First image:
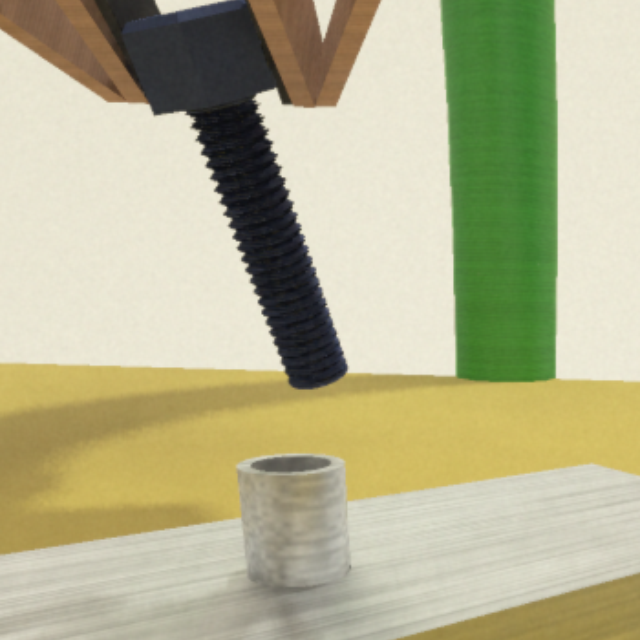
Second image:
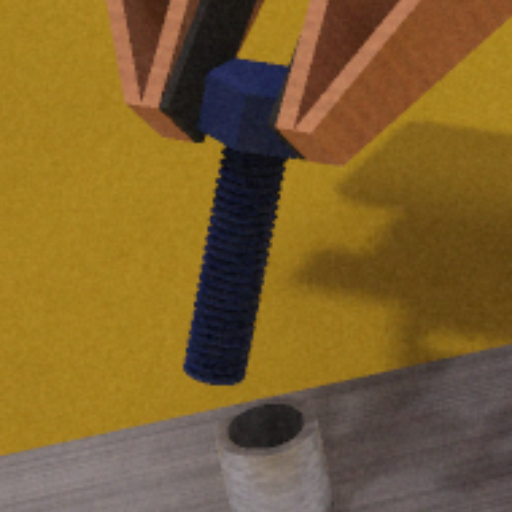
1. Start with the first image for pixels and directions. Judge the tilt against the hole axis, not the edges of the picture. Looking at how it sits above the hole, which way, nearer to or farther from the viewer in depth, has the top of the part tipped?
Toward the viewer

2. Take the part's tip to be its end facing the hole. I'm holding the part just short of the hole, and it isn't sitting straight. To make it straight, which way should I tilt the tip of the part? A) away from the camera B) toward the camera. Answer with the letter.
B

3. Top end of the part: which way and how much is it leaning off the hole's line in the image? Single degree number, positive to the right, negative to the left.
-16°

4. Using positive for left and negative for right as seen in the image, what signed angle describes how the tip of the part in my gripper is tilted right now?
-16°

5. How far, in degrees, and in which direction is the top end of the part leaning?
16° to the left

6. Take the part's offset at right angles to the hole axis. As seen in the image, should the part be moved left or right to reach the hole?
Left

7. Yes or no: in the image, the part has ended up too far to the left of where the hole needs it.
No

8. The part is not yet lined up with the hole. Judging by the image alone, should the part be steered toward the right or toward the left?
Toward the left

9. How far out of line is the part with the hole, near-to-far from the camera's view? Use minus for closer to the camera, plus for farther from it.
+2.2 mm
